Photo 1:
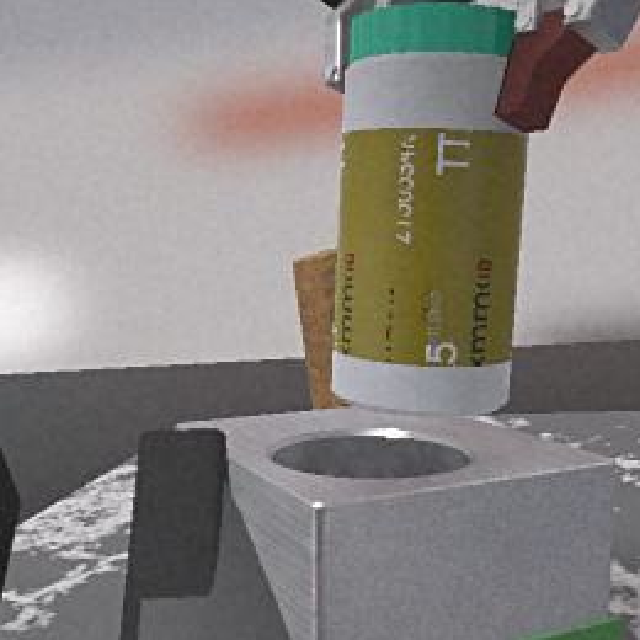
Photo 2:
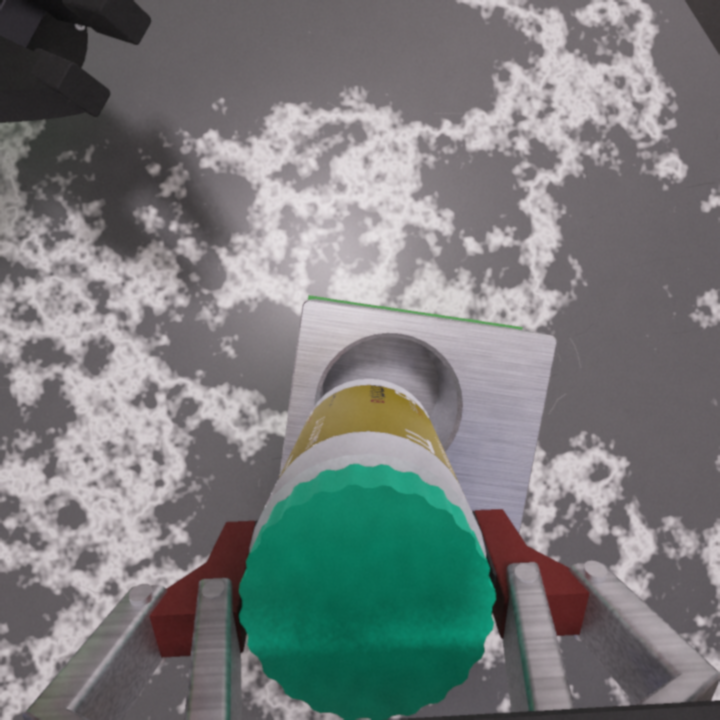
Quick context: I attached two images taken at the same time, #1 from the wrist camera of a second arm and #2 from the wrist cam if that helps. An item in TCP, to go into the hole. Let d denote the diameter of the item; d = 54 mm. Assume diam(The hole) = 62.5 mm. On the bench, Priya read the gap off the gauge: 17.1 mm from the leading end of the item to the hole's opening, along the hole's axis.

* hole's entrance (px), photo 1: x=370, y=451
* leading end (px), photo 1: x=418, y=398
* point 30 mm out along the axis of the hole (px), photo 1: x=370, y=356
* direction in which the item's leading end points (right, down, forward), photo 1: [-0.03, 0.98, 0.18]
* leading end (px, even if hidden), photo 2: x=368, y=442
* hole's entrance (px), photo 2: x=388, y=407
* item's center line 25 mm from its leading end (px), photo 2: x=368, y=462
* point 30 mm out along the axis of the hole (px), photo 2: x=395, y=423
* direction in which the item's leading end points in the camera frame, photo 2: [0.02, -0.14, 0.99]
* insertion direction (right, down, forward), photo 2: [-0.03, -0.13, 0.99]
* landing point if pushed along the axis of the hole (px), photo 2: x=366, y=431
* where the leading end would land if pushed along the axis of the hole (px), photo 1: x=417, y=452
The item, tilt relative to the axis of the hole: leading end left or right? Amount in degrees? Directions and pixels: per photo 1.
3° left
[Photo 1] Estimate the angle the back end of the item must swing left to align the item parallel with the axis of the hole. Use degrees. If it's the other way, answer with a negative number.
3
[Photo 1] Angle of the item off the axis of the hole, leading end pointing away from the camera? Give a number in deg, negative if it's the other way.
2
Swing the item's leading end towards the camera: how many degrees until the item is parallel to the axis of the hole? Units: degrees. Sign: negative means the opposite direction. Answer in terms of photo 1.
2
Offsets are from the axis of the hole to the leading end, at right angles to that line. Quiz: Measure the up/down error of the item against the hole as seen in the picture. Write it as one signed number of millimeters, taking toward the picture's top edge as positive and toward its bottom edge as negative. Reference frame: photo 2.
-11.0 mm
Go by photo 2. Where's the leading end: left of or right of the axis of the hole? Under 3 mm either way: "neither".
left
